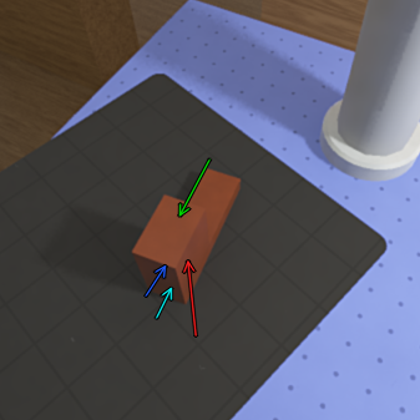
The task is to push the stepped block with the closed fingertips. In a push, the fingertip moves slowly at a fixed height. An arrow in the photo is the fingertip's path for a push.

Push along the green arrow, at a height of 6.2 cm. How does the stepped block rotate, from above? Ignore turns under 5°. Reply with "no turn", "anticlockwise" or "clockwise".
no turn
